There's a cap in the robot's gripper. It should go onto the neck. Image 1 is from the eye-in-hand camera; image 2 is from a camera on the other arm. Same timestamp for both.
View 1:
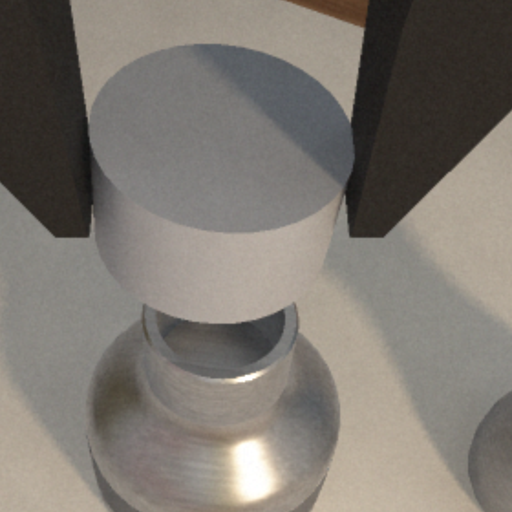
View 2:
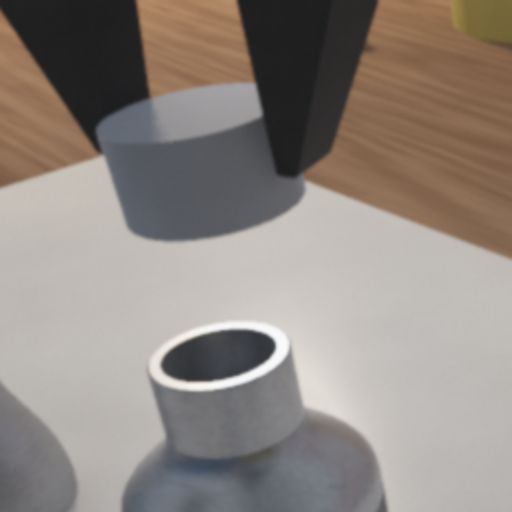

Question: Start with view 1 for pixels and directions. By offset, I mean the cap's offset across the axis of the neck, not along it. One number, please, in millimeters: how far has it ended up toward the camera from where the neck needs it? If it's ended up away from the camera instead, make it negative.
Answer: +4.7 mm
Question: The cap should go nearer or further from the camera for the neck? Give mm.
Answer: Further, 4.7 mm.
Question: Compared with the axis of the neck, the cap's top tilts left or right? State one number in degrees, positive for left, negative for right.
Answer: -3
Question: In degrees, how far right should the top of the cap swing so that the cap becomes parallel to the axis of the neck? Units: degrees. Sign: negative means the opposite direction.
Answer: -3
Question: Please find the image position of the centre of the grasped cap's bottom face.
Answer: [211, 231]
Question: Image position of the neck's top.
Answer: [220, 315]
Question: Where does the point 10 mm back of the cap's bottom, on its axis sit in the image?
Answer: [221, 152]
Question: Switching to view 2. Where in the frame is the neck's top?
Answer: [219, 354]
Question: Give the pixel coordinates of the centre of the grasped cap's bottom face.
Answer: [217, 206]
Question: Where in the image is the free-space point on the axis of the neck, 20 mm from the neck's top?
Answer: [184, 215]
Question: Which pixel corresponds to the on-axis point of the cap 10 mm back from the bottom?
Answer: [196, 130]
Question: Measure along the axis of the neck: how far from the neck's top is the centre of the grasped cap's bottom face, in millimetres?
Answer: 19.4 mm
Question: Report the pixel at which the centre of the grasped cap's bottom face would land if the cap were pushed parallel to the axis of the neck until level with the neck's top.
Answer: [248, 340]
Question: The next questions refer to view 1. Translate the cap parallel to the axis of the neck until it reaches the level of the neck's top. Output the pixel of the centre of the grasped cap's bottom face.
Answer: [205, 345]
